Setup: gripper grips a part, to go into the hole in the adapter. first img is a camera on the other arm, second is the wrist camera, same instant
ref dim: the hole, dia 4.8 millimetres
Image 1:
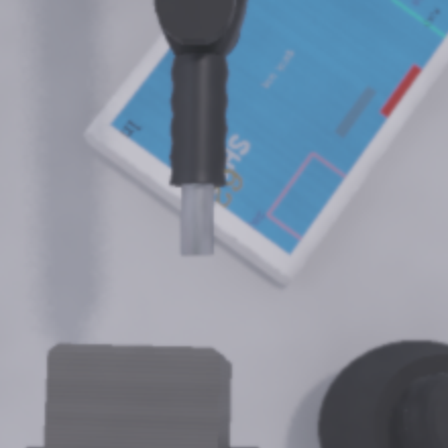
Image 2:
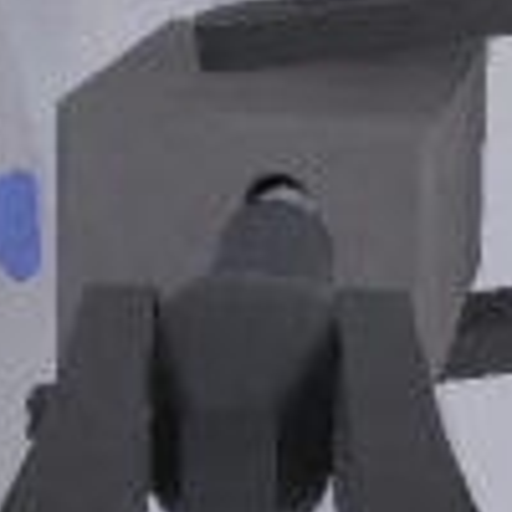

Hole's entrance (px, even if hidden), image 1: [175, 350]
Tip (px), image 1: [196, 255]
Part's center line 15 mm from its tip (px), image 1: [198, 135]
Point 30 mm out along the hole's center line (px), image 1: [182, 123]
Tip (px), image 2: [284, 218]
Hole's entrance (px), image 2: [276, 207]
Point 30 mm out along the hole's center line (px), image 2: [173, 342]
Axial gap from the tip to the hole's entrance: 11.9 mm
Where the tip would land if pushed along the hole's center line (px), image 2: [317, 173]
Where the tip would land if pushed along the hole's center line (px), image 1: [194, 349]
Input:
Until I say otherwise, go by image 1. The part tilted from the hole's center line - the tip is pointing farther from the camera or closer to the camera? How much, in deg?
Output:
7.9 degrees farther
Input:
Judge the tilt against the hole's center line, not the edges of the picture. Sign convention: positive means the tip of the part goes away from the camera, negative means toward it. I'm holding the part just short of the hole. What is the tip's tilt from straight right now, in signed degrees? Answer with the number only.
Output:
7.9
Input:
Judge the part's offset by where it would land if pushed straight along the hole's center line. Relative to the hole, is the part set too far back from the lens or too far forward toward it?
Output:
Too far forward toward the lens, 3.1 mm.
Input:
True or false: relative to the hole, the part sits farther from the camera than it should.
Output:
False
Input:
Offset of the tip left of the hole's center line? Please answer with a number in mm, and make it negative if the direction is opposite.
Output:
-2.4
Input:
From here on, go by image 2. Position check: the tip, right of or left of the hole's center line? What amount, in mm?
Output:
2.9 mm right
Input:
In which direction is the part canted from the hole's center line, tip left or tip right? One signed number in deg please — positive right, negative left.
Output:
-7.9
